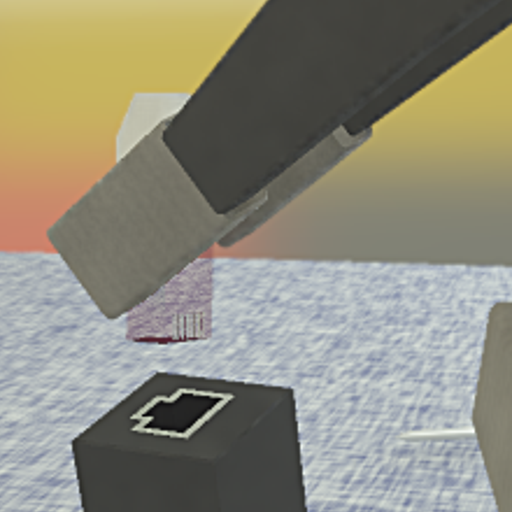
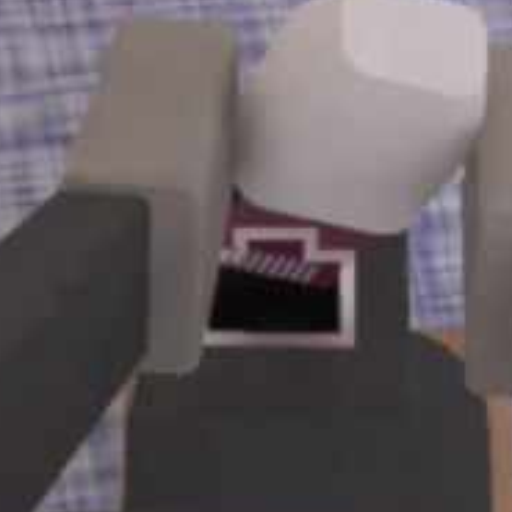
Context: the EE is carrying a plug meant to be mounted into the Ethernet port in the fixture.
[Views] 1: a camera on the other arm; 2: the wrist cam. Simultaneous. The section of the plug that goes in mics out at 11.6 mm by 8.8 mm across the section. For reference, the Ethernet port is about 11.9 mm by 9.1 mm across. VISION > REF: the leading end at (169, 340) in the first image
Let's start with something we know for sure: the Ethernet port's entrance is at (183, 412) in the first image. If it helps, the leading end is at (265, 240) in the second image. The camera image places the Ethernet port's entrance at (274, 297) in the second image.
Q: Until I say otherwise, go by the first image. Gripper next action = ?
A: Swing the plug's rear end 9 degrees to the left and 17 degrees nearer to the camera, pivoting on its leading end. Turn it 4 degrees anticlockwise, as seen from its rear end. Move the plug 0.6 mm to the right. Then push it straight in.
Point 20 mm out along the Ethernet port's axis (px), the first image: (165, 284)
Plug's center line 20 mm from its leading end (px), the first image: (172, 198)
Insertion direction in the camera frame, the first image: [0.14, 0.91, 0.38]
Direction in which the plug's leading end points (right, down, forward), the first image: [-0.02, 0.99, 0.10]
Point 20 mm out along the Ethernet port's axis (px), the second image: (272, 200)
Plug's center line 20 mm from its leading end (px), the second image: (346, 131)
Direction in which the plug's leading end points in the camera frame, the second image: [-0.33, 0.46, 0.82]
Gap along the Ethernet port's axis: 11.8 mm
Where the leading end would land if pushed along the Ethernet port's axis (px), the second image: (267, 294)
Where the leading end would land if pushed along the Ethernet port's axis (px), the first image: (179, 414)
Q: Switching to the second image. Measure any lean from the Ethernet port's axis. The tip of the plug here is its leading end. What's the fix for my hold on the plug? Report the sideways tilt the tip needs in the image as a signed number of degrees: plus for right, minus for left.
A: 19°
